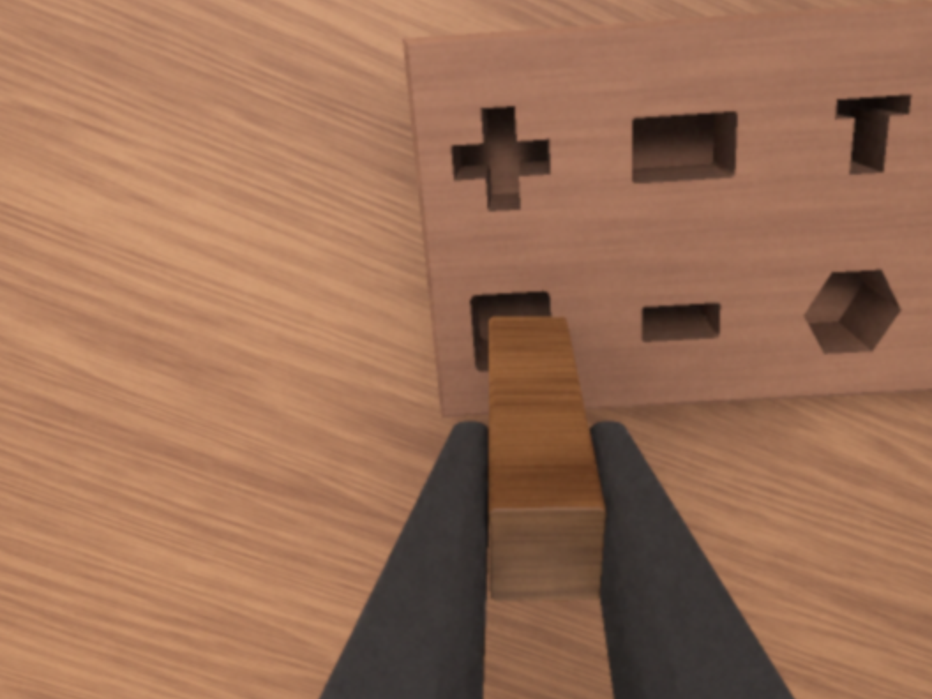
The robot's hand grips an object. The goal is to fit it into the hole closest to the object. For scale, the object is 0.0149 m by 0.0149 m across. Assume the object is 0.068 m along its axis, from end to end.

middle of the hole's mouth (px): (512, 332)
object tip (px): (527, 352)
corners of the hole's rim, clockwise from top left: (469, 295), (550, 290), (553, 368), (475, 372)
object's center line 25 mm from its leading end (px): (533, 410)
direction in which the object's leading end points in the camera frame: [-0.02, -0.52, 0.85]
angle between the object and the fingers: 1°
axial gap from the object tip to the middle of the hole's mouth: 0.0030 m
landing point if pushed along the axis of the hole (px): (527, 348)
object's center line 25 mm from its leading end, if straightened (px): (527, 397)

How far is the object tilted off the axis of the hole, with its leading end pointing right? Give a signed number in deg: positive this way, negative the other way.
-2

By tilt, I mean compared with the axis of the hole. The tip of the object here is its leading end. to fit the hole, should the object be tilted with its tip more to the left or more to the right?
right

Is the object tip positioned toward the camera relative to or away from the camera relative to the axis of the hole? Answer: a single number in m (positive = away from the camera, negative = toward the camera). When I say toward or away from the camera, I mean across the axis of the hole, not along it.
0.0032

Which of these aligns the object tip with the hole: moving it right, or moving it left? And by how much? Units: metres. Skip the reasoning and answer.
0.0031 m left

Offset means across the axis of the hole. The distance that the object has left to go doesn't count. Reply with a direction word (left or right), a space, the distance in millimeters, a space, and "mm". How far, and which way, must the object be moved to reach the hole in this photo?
left 3.1 mm

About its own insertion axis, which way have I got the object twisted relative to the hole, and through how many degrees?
Clockwise, through 4 degrees.

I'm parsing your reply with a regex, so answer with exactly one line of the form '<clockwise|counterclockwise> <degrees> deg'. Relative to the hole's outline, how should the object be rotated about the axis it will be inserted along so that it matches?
counterclockwise 4 deg

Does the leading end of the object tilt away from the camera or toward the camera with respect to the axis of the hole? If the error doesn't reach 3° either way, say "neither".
toward

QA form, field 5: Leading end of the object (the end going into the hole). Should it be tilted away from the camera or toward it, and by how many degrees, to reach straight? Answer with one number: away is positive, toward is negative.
5°
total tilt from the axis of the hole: 6°
